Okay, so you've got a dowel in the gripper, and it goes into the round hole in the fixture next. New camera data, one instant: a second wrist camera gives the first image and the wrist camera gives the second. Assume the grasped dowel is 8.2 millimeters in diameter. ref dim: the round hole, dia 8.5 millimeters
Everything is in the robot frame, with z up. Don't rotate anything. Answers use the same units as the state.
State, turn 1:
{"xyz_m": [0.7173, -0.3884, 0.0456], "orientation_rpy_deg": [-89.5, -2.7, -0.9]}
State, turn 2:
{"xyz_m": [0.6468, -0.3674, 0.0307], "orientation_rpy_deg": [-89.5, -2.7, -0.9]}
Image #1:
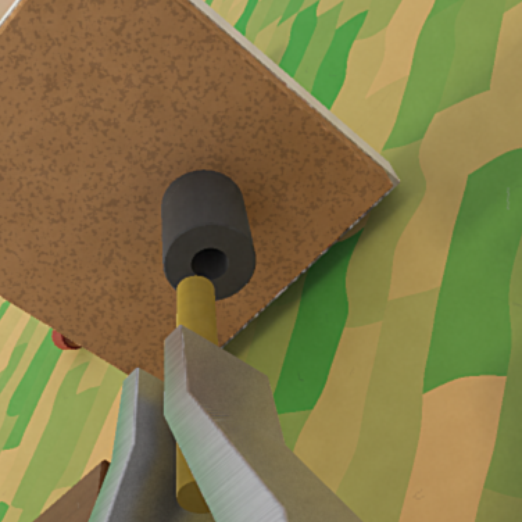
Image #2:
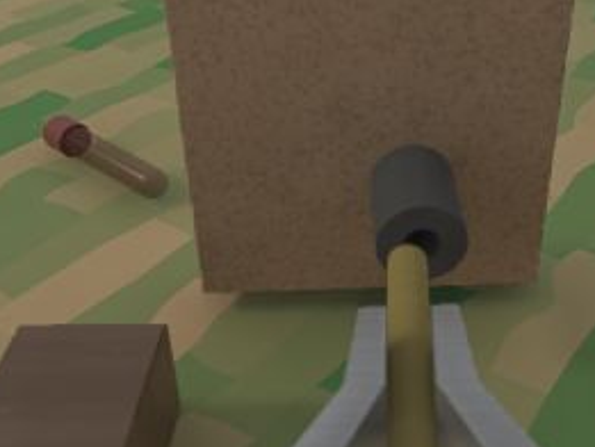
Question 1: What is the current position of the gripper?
[0.6468, -0.3674, 0.0307]
